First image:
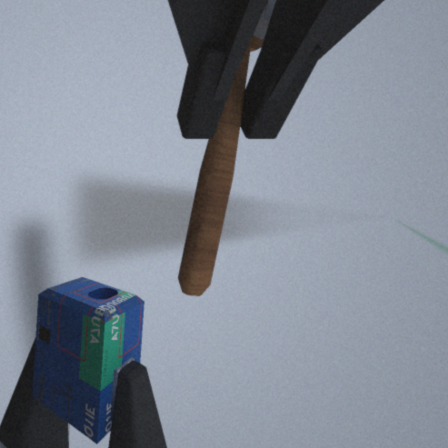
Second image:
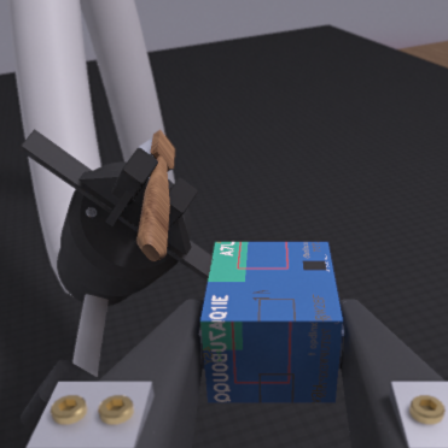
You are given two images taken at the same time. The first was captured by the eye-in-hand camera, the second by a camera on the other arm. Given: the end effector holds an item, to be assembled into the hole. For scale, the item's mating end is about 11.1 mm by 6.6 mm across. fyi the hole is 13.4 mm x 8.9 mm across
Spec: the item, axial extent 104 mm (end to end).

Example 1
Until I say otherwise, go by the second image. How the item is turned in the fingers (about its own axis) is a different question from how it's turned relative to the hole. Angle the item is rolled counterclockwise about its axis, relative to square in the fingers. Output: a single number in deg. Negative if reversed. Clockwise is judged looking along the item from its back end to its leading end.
21

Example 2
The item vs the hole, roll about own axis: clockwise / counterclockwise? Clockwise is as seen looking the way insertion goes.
Clockwise

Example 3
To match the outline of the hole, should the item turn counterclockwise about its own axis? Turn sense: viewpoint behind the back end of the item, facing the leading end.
Yes

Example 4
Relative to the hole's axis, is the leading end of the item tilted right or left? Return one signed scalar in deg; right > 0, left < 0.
7

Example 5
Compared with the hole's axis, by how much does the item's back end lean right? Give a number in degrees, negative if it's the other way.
-7

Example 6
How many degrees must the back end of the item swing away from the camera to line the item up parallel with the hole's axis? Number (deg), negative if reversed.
1

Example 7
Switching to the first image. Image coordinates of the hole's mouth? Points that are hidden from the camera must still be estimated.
(103, 293)

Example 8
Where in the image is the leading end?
(191, 293)

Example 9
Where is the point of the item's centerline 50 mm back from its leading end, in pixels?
(224, 137)

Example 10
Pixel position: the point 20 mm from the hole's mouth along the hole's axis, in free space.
(106, 241)

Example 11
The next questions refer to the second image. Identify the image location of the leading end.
(151, 252)

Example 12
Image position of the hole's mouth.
(258, 270)

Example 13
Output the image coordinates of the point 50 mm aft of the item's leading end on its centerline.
(158, 188)

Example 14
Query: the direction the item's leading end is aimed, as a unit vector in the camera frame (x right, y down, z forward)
[0.11, 0.60, -0.79]

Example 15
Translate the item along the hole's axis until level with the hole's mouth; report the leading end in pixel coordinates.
(145, 267)

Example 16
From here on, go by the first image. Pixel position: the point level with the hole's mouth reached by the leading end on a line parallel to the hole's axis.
(189, 323)

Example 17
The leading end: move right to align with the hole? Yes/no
No

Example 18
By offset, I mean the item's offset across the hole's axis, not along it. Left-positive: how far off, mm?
-30.2 mm
